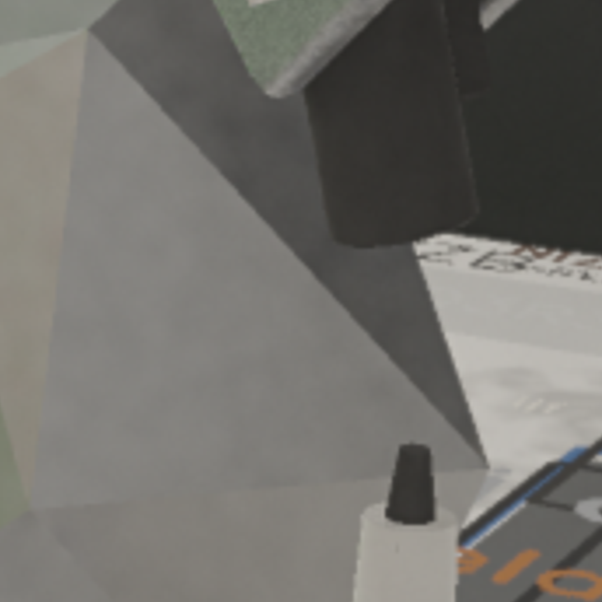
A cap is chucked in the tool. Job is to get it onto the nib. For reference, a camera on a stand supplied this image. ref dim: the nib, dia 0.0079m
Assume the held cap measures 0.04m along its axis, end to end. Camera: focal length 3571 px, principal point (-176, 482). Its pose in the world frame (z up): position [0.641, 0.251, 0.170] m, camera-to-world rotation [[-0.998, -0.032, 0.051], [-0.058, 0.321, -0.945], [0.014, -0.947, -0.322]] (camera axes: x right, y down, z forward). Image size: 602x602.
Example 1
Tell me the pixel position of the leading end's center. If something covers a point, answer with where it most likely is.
(404, 227)
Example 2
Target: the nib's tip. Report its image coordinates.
(415, 448)
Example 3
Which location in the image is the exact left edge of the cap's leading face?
(330, 239)
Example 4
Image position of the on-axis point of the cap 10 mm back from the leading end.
(380, 90)
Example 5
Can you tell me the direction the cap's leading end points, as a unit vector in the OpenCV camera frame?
[0.21, 0.94, 0.27]
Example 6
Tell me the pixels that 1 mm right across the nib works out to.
13.3
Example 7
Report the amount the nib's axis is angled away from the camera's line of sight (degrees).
72 deg
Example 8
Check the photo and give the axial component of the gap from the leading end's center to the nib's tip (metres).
0.0203 m
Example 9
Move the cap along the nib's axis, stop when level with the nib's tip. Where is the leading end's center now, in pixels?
(386, 497)
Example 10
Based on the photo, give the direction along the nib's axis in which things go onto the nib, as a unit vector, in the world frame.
[0.00, 0.00, -1.00]
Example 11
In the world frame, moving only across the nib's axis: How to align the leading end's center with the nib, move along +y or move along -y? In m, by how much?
-y, 0.0119 m
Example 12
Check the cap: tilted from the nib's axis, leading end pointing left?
no
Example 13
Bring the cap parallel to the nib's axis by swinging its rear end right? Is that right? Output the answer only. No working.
yes
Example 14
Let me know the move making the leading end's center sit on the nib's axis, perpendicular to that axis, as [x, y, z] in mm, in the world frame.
[-3.3, -11.9, 0.0]
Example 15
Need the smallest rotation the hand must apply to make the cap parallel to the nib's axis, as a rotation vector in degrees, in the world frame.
[-2, -13, 0]
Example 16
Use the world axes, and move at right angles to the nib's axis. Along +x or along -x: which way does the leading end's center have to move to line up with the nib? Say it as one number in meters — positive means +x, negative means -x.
-0.0033
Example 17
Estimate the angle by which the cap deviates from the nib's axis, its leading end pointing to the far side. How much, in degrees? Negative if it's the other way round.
0
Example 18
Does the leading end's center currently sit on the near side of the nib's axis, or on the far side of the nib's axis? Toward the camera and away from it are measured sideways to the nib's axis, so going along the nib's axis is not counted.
near side
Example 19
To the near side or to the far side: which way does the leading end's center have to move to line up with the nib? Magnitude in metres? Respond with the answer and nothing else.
far side, 0.0122 m
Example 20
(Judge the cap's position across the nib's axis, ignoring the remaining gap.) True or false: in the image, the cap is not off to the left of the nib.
False
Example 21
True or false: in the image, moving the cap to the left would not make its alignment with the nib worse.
False
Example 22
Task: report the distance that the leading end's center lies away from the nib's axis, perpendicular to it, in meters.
0.0123 m
